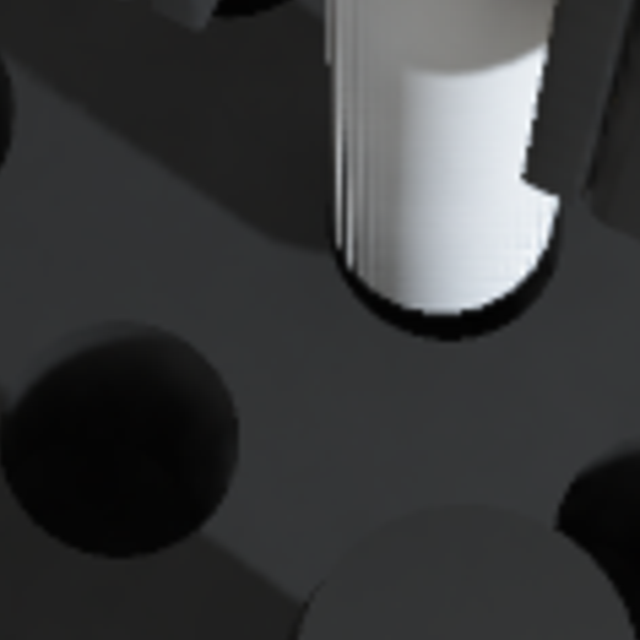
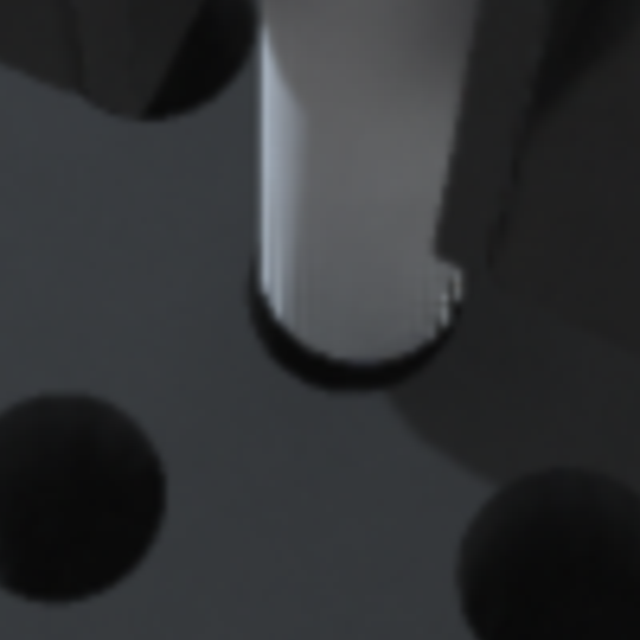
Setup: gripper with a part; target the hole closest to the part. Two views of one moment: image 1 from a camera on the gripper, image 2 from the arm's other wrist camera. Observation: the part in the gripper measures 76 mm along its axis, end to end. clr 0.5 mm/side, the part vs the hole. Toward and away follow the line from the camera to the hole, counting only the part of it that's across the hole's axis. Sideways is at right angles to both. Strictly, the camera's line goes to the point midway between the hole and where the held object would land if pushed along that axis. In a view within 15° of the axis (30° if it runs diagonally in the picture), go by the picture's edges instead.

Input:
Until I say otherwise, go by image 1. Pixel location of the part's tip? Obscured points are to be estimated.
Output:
[441, 208]
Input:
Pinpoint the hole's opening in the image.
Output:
[445, 224]
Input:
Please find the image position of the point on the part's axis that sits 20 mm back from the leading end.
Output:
[454, 90]
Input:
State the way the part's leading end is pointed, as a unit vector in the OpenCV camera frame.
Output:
[0.00, 0.16, 0.99]
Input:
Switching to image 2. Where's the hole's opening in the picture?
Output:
[354, 290]
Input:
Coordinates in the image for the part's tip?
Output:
[363, 267]
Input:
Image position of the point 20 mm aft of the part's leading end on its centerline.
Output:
[375, 158]
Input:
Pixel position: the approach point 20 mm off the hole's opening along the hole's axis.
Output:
[323, 179]
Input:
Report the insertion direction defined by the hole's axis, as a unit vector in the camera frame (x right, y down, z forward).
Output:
[0.11, 0.18, 0.98]
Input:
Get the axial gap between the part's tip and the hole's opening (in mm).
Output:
4.0 mm
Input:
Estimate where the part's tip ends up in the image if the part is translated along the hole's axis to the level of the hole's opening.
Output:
[368, 287]
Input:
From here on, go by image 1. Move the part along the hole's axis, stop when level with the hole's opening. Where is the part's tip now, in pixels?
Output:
[430, 226]
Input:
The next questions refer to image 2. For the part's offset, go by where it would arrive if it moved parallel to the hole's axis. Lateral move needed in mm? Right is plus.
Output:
-0.8 mm
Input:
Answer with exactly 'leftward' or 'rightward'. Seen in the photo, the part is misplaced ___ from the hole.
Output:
rightward
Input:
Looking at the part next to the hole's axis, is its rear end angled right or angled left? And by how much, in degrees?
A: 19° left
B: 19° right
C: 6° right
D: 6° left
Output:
C
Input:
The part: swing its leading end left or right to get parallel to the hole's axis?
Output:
Right
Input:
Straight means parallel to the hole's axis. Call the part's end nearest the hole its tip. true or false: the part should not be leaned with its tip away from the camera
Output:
true
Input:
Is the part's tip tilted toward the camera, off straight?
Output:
No.
